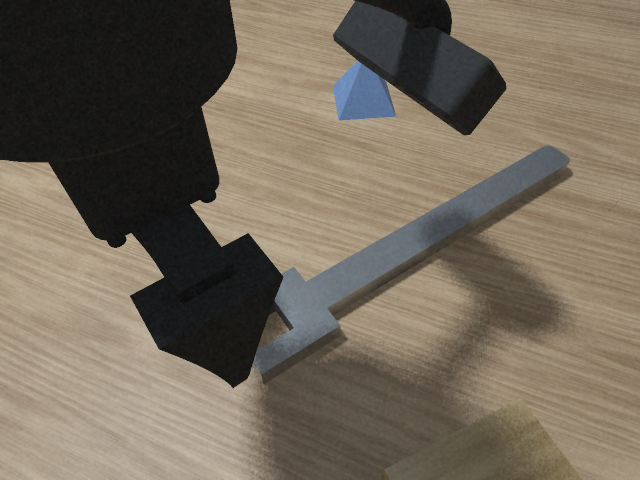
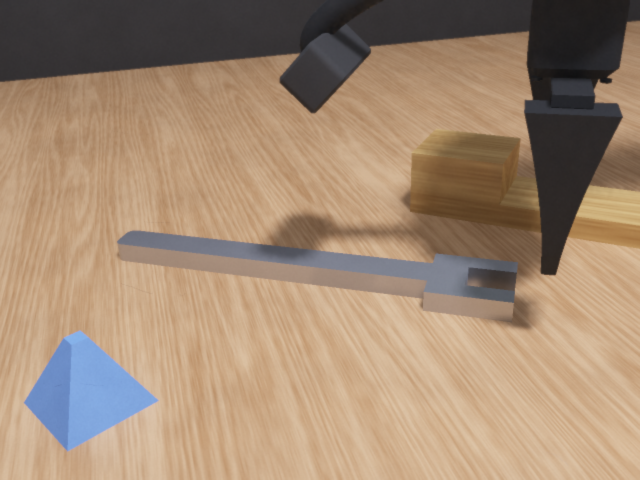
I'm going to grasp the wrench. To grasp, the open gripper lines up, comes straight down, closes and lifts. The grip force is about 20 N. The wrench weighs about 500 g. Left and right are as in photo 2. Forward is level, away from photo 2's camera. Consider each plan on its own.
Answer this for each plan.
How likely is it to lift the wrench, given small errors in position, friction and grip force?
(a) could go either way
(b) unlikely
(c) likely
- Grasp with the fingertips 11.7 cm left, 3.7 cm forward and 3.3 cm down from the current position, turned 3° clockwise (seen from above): c
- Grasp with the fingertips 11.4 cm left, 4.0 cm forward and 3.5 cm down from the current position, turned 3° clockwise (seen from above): c
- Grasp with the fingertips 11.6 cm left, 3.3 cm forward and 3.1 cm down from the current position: c
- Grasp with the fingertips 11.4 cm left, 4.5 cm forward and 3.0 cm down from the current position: c
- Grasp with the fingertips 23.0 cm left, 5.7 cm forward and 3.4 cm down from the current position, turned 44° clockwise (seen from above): b
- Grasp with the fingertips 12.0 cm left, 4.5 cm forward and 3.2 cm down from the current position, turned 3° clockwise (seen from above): c
